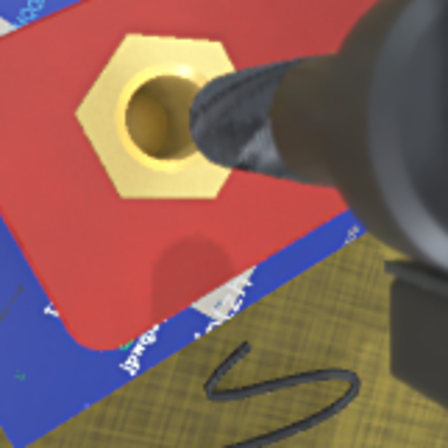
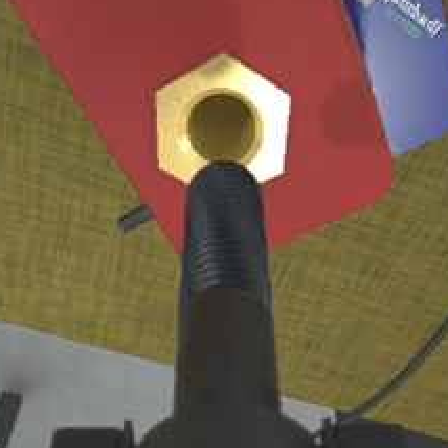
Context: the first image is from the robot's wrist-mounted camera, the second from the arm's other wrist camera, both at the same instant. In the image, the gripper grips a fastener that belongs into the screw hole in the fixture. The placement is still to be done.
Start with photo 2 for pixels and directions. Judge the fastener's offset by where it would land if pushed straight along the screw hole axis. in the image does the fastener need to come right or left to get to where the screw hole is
left
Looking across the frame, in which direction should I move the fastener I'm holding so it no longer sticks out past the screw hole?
To the left.
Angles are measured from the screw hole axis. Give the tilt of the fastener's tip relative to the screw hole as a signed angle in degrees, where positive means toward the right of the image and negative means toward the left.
-2°
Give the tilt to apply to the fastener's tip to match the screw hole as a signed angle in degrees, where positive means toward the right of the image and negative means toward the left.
+2°
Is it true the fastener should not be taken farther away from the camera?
No
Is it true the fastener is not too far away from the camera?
Yes
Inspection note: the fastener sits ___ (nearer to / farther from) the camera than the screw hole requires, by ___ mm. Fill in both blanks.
Nearer to, 3.5 mm
